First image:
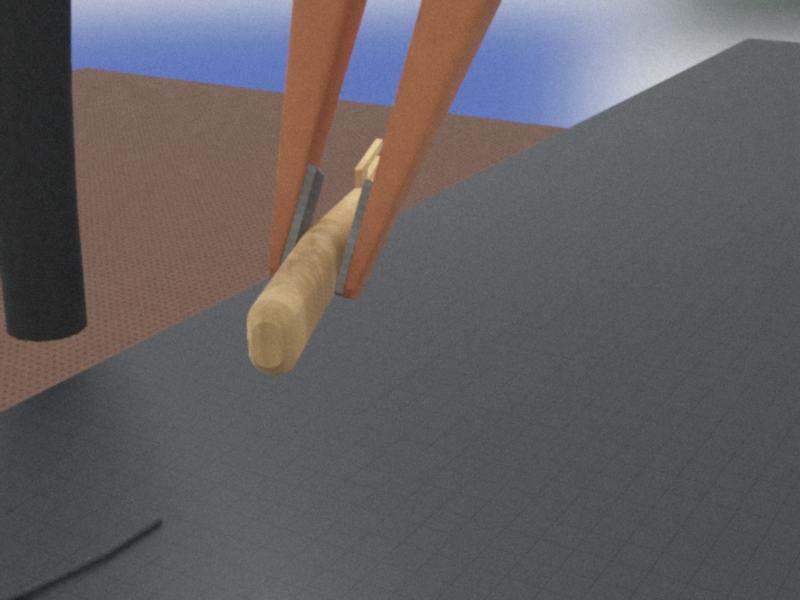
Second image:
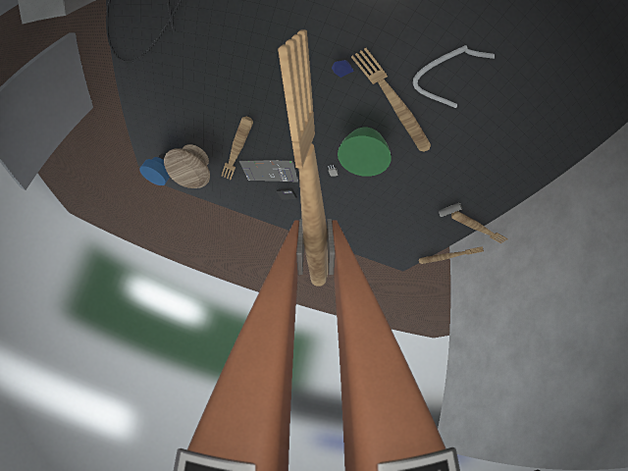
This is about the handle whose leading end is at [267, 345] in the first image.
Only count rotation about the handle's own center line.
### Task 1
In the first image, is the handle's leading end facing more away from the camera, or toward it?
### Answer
toward
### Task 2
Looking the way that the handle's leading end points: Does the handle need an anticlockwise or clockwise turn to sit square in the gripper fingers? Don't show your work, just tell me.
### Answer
anticlockwise
